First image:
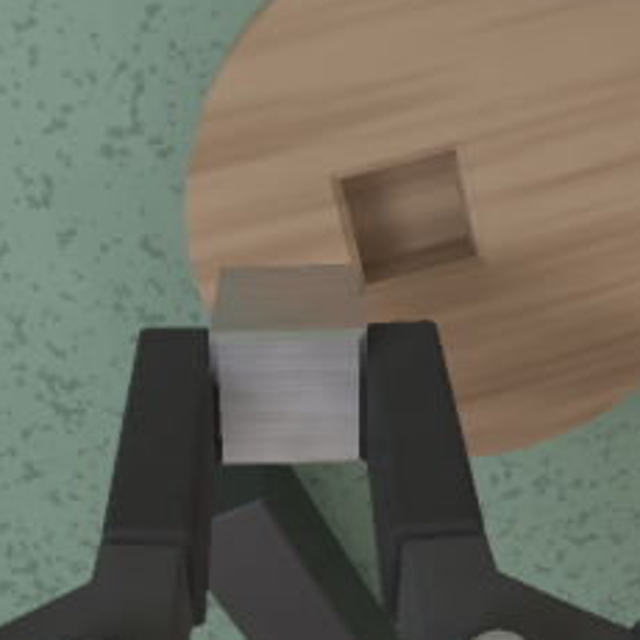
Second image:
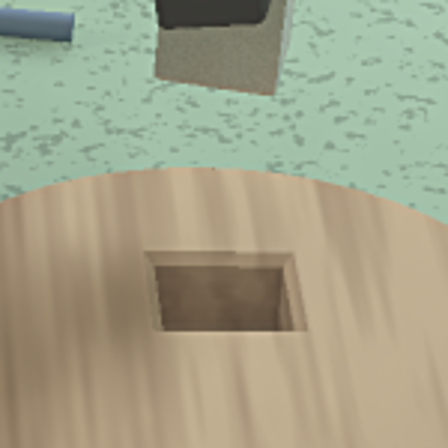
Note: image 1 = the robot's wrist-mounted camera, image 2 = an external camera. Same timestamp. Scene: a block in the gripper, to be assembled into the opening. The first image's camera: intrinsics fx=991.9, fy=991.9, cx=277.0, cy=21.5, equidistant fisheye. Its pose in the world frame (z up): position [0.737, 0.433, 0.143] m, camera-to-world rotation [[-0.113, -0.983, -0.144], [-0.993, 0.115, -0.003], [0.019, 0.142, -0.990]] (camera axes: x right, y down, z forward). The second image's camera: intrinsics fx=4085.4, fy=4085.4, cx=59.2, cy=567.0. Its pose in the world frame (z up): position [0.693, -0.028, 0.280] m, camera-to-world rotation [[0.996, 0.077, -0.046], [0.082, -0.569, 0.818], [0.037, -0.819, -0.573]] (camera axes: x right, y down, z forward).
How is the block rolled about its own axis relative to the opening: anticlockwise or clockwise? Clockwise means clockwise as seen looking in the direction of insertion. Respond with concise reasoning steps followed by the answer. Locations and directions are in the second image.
Across its leading end, its midline runs from (168, 56) to (275, 72)
Matched to the opening, that would run from (167, 61) to (275, 66)
So it's rolled about 13° clockwise
So: Clockwise
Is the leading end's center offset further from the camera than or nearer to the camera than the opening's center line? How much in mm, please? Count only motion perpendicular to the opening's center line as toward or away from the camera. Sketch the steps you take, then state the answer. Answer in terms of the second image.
The second image: leading end at (221, 64), opening at (224, 290)
The first image: leading end at (288, 323), opening at (411, 221)
Let g be the gap along the axis, d the offset away from the second image's camera, and s the offset to the right in the second image
s ≈ -2.3 mm
In the second image it looks 28.7 mm out along the axis: 0.86 g + 0.51 d = 28.7
In the first image it looks -18.3 mm across the axis (right is positive): -0.96 d + 0.29 s = -18.3
Solving: g = 22.5 mm, d = 18.4 mm
So: 18.4 mm further
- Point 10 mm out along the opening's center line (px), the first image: (423, 247)
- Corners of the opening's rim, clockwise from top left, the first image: (340, 182), (457, 151), (479, 259), (367, 288)
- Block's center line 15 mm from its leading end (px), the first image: (289, 379)
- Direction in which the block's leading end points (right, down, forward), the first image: [0.00, -0.11, 0.99]
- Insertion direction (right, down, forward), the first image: [-0.02, -0.14, 0.99]
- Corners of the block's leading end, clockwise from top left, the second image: (176, 32), (282, 48), (268, 96), (160, 80)
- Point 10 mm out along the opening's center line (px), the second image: (229, 222)
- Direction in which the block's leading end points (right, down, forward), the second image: [-0.08, 0.83, 0.56]
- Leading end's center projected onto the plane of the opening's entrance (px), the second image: (211, 216)
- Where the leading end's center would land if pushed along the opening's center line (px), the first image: (283, 255)
